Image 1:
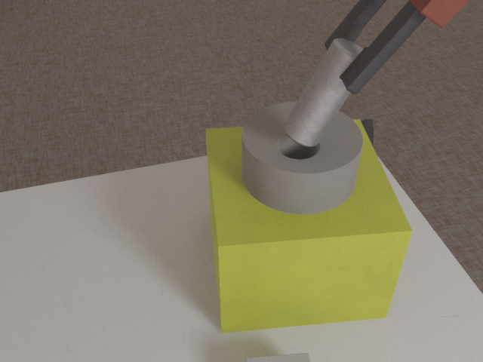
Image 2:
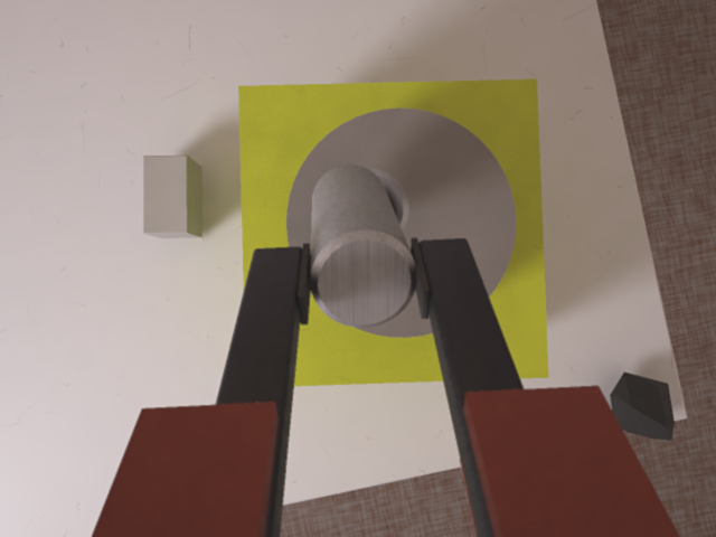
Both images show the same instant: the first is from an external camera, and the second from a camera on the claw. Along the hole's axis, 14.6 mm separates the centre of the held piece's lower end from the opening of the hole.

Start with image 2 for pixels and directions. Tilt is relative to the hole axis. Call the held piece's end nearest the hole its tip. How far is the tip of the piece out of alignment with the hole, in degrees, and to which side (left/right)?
3 degrees, left
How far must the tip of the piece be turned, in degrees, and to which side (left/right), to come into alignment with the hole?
3 degrees, right
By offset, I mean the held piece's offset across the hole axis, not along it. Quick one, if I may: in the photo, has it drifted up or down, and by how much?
Up, 1.4 mm
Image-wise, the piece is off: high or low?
High
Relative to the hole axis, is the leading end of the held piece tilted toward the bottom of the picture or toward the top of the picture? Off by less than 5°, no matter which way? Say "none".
up
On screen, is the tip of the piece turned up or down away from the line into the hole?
up
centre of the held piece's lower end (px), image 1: [299, 136]
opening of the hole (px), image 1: [298, 145]
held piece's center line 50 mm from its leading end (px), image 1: [334, 78]
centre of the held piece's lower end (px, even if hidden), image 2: [349, 199]
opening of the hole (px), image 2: [367, 208]
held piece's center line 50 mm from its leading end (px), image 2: [358, 249]
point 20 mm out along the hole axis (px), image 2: [370, 201]
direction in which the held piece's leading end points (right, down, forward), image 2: [-0.07, -0.40, 0.91]
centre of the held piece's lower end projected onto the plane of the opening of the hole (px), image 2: [349, 205]
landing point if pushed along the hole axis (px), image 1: [297, 151]
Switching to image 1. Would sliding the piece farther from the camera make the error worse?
No
